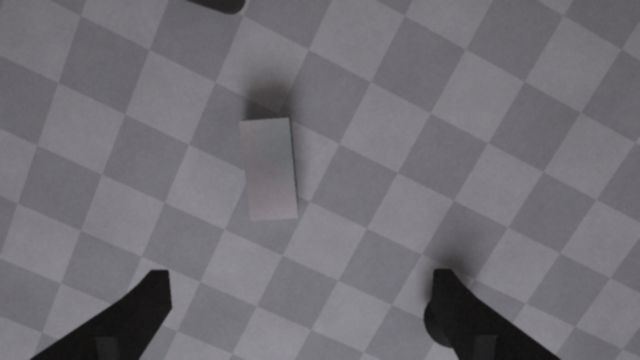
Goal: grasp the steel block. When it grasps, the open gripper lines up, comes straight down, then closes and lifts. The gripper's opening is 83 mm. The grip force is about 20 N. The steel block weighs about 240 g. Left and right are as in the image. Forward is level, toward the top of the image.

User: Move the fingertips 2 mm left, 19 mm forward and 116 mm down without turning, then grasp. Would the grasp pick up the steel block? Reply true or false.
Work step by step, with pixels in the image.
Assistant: Open fingertips: [235, 162] and [374, 162]
Their height above the table: 11 mm
Way in: clear.
The fingers overlap it by 7 mm from their tips.
Width at the pads: 28 mm
Once gripped, the pads press on it head-on.
Weight: about 240 g
Center of mass: [270, 167], 4 mm horizontally from the middle of where it's gripped
The pads can hold that.
Answer: true

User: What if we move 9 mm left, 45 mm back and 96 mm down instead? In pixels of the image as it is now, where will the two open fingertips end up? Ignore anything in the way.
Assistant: [221, 275] and [362, 275]

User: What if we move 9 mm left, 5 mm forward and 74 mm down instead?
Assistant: [206, 206] and [371, 206]

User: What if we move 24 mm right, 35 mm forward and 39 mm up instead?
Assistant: [205, 224] and [616, 224]

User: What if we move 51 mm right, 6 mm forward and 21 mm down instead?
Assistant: [330, 245] and [553, 245]

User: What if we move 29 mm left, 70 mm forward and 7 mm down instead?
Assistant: [60, 59] and [343, 61]

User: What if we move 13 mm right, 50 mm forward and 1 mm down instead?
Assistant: [203, 131] and [485, 132]

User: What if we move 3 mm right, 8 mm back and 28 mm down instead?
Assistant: [205, 271] and [416, 270]
